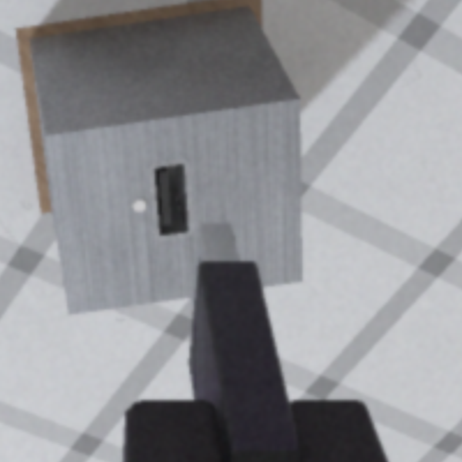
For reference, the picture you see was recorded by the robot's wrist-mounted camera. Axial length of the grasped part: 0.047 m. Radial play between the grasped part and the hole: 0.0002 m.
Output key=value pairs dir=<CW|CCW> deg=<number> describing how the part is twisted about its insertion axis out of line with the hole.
dir=CW deg=7
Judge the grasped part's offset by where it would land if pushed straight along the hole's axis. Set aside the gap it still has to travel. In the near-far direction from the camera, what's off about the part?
It's too near the camera.
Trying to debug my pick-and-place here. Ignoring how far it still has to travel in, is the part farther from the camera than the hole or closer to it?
Closer
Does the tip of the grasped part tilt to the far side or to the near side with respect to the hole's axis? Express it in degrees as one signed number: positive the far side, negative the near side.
-3
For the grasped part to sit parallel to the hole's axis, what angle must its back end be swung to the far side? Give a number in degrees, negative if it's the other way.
-3
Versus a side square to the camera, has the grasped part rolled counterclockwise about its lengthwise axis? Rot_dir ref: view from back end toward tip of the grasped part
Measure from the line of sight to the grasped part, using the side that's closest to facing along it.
No
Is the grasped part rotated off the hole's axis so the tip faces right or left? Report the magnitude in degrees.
Right, 4 degrees
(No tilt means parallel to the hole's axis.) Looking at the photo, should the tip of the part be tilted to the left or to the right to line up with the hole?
To the left.
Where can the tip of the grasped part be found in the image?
(211, 260)
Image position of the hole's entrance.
(171, 200)
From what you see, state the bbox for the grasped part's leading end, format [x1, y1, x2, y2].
[191, 222, 232, 297]
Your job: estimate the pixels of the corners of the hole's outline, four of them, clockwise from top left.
(153, 167), (184, 163), (189, 232), (159, 236)
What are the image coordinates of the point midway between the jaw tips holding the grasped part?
(242, 442)
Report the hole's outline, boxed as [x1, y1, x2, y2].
[153, 163, 189, 236]
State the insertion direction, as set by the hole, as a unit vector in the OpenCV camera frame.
[-0.06, -0.59, 0.81]
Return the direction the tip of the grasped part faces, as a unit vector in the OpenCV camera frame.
[0.00, -0.64, 0.77]
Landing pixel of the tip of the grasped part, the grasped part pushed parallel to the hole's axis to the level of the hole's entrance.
(171, 141)
